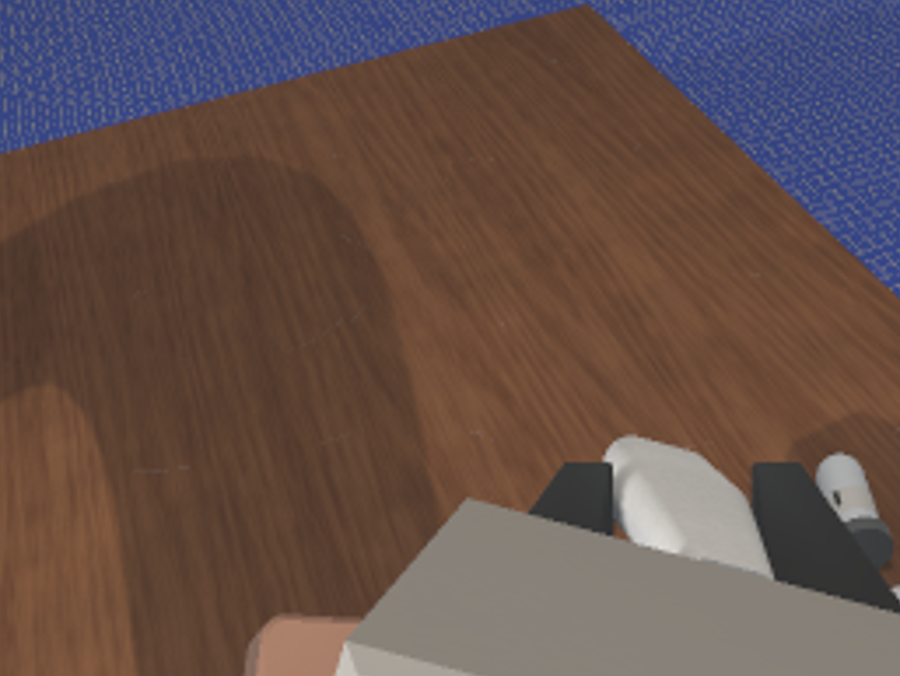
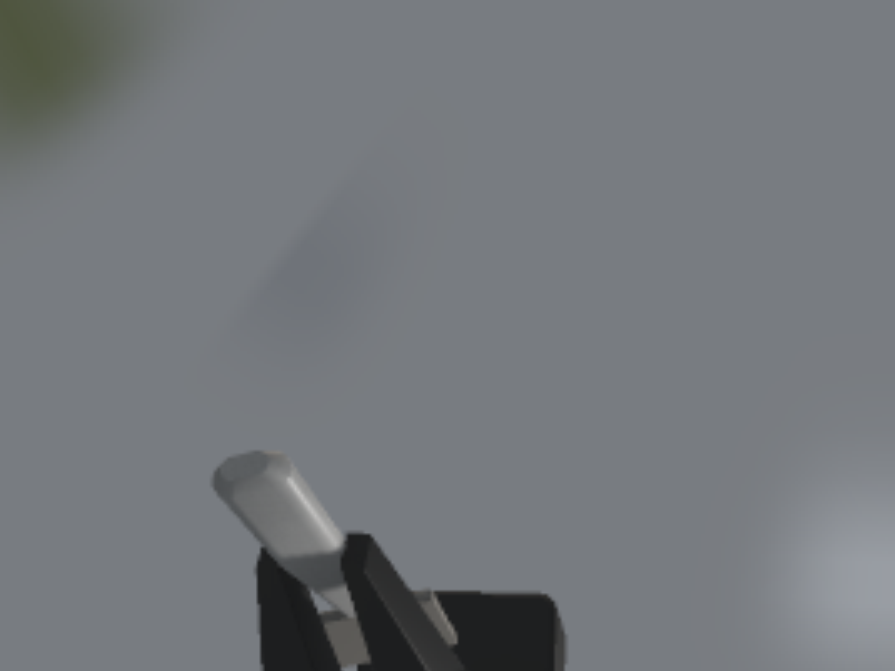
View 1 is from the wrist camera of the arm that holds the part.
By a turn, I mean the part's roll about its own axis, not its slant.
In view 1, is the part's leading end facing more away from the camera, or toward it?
Away
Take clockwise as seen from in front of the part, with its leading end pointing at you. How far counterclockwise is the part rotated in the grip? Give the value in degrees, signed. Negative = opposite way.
15
